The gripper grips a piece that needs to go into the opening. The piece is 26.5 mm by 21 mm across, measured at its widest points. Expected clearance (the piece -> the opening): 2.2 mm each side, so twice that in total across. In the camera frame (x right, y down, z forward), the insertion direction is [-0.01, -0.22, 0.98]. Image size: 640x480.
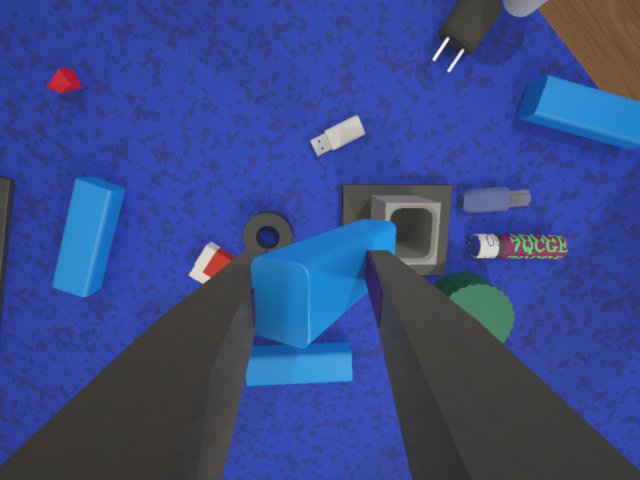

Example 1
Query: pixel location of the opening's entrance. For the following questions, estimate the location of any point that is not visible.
(411, 234)

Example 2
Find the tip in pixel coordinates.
(375, 245)

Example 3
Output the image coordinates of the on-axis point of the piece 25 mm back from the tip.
(356, 256)

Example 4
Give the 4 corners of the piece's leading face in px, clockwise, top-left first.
(357, 218), (396, 221), (394, 272), (355, 266)

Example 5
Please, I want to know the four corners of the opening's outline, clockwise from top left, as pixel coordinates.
(391, 208), (434, 208), (430, 259), (389, 259)

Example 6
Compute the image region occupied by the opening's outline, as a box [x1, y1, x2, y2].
[389, 208, 434, 259]

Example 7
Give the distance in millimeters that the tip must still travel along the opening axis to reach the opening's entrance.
26.1 mm

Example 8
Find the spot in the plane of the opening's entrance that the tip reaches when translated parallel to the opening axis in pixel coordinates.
(367, 235)

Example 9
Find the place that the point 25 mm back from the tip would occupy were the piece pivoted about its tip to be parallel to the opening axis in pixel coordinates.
(385, 258)

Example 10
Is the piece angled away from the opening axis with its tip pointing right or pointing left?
right

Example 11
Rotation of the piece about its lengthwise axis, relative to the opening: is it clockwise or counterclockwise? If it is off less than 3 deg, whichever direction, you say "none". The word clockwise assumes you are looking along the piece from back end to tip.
none

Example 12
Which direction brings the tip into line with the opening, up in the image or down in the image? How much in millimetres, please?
0.3 mm up

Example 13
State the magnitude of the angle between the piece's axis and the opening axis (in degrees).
30
